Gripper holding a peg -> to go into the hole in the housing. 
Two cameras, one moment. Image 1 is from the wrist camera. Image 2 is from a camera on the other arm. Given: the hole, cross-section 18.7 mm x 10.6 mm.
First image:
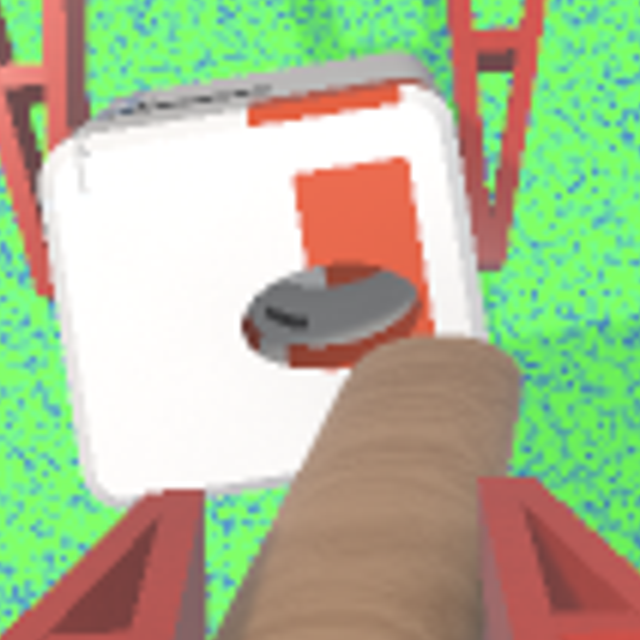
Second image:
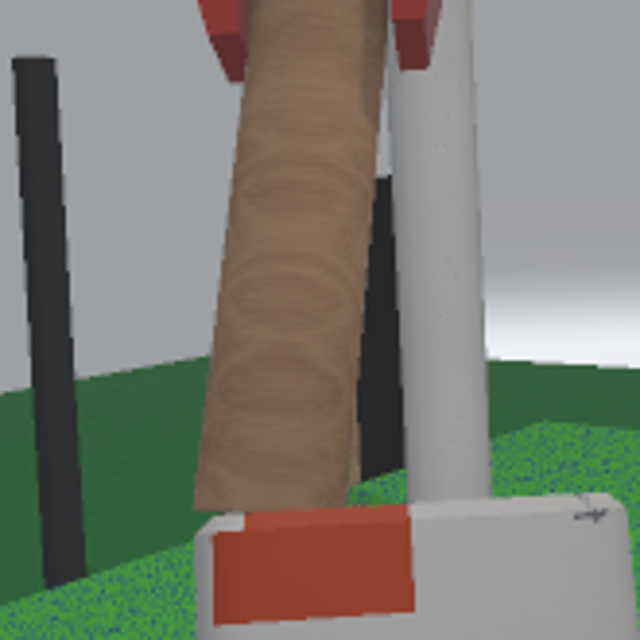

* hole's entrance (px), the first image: [331, 316]
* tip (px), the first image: [433, 384]
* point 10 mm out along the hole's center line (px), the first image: [330, 338]
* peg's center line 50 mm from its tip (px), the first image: [375, 557]
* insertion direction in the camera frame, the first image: [-0.02, 0.03, 1.00]
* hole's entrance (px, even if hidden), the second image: [348, 518]
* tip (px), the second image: [269, 515]
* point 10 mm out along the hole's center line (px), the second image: [344, 430]
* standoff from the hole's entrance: 1 mm
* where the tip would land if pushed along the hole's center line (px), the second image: [269, 527]
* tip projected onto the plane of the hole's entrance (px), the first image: [433, 381]
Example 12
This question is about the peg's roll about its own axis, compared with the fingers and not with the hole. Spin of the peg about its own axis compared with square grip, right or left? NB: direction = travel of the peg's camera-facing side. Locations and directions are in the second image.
right
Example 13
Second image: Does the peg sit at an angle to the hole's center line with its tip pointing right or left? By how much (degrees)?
left, 8°
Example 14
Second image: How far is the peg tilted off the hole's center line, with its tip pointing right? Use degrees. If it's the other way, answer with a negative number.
-8
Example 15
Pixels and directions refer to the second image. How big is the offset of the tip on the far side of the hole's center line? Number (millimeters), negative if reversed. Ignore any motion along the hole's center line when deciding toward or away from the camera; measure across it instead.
8
